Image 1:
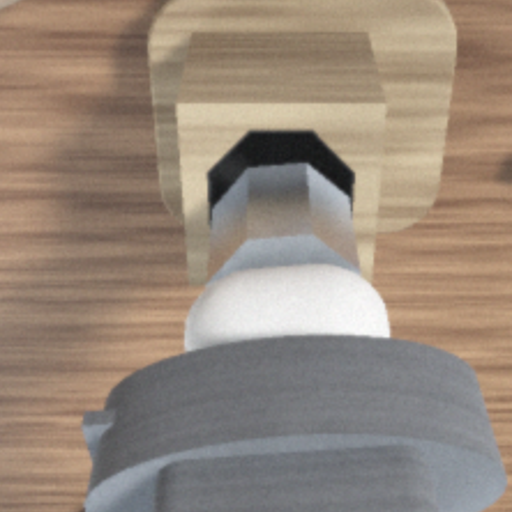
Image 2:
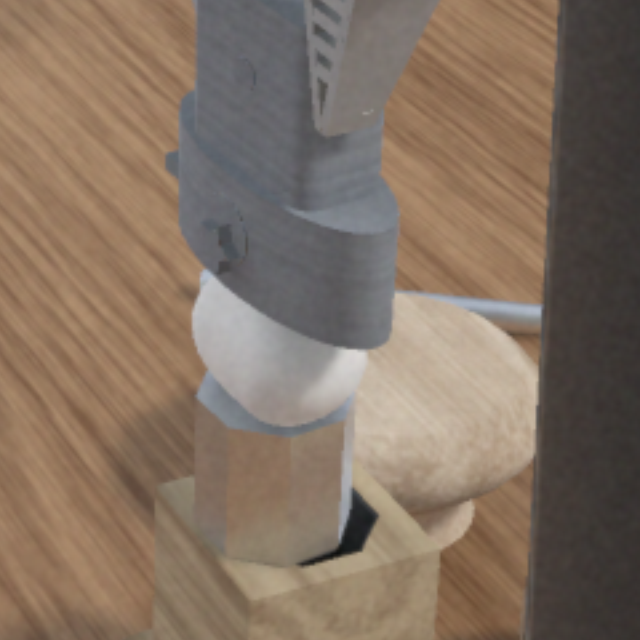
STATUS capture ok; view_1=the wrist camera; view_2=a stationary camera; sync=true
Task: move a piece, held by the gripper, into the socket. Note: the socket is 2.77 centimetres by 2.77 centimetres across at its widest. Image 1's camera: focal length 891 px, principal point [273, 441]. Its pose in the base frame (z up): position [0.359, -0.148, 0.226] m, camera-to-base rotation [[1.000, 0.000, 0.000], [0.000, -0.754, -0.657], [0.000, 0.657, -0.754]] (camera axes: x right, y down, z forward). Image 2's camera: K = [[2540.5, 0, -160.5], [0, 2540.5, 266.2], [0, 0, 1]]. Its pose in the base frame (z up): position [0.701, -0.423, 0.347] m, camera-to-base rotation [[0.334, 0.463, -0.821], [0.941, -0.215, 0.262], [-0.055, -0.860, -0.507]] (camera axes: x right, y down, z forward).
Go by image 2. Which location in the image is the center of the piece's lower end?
[271, 522]
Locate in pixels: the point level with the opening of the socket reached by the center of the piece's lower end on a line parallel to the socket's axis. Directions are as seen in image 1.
[282, 224]
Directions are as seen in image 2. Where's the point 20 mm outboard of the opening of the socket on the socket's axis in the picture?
[298, 427]
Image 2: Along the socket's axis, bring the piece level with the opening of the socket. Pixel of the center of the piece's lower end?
[271, 523]
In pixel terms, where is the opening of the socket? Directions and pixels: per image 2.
[294, 516]
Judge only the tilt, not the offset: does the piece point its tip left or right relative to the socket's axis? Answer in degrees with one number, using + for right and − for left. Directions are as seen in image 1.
-1
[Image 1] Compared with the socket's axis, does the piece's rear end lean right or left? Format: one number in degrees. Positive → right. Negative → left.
1
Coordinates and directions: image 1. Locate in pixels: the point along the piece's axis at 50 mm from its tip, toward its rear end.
[288, 374]
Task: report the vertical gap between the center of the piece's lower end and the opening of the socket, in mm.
0 mm
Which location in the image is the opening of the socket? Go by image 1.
[280, 201]
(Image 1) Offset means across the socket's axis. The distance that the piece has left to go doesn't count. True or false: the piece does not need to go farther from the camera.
True
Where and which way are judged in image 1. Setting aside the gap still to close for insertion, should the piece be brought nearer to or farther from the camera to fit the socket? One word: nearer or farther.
nearer
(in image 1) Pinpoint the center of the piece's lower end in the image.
[282, 225]
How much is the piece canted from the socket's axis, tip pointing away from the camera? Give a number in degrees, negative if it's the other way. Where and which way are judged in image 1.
-1
